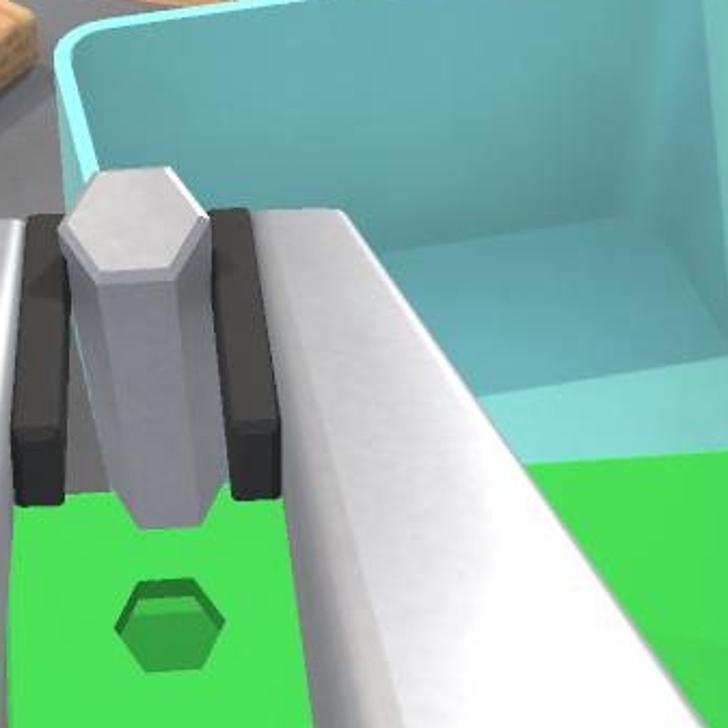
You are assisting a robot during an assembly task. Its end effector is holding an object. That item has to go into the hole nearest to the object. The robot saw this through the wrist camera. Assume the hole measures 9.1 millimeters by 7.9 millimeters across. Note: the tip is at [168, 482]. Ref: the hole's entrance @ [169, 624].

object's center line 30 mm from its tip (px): [139, 271]
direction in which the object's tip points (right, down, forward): [0.09, 0.57, 0.82]
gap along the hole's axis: 22.7 mm
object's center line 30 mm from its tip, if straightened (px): [163, 227]
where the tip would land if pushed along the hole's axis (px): [170, 621]

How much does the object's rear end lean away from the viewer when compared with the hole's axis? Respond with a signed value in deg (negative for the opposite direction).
-6

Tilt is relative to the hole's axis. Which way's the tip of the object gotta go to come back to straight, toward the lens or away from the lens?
Toward

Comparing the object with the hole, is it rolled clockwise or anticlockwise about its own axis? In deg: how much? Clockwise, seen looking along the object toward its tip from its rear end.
clockwise, 3°

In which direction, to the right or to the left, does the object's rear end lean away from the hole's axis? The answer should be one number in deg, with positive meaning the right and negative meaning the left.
-3

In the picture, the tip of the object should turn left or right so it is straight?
left
